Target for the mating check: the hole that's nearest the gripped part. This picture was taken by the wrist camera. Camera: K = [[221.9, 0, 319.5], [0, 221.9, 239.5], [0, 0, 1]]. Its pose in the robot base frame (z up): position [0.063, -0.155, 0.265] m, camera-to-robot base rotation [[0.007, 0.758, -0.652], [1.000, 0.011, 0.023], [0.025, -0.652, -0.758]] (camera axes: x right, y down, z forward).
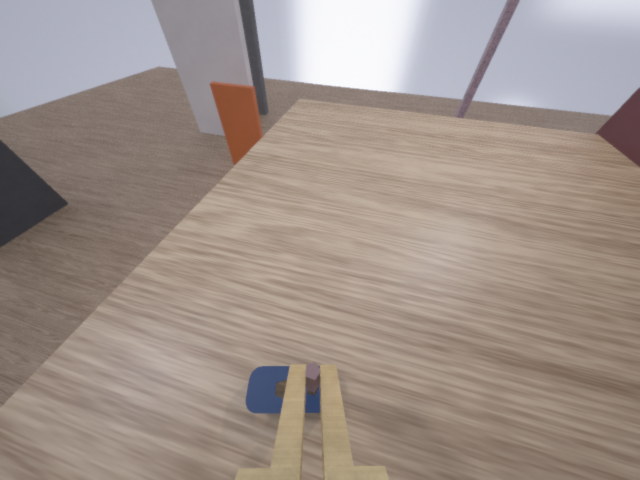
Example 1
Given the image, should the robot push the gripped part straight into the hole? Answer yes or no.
Yes. It's lined up and straight, so guide it straight in.
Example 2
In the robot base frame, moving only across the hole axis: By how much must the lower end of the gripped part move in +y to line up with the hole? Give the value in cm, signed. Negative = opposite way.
-0.01
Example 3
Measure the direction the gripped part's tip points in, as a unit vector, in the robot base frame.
[0.02, 0.00, -1.00]
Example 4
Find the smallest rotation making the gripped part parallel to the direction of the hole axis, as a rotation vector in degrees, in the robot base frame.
[0, 1, 0]
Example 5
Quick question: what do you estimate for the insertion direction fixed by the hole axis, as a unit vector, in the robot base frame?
[0.00, 0.00, -1.00]
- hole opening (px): [312, 388]
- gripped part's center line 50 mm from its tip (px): [312, 372]
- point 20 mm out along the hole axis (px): [312, 385]
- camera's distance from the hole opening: 24.5 cm
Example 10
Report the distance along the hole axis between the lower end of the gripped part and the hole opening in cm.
Hard to tell when looking along the axis: roughly 0.80 to 3.40 cm. A side view would settle it.
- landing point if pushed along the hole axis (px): [312, 388]
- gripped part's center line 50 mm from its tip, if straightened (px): [312, 373]
